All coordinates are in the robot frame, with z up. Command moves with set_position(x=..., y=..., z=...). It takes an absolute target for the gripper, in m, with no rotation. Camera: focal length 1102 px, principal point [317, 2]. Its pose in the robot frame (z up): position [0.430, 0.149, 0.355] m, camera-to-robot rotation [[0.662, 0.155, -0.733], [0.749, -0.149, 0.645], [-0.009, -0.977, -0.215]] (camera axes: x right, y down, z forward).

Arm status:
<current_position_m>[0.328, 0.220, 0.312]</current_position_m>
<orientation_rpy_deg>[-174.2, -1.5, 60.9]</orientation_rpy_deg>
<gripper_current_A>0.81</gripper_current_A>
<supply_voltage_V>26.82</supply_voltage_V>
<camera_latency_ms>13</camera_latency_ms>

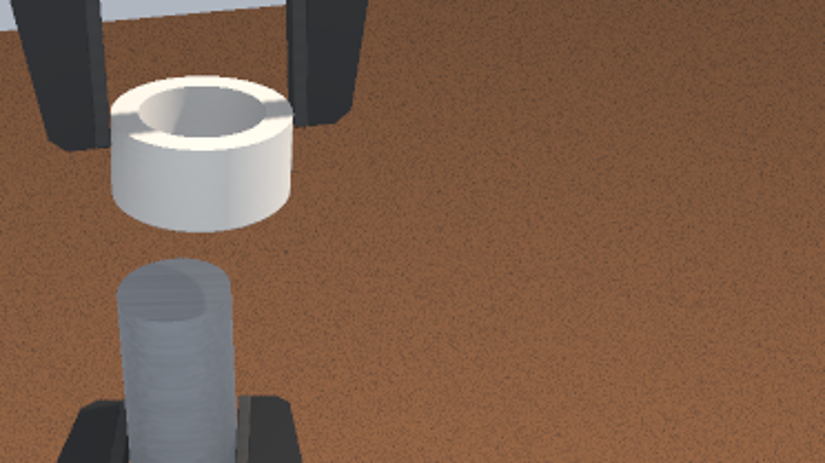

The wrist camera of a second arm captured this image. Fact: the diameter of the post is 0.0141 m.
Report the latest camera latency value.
13 ms
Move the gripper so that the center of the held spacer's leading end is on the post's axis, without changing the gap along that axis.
set_position(x=0.325, y=0.217, z=0.312)
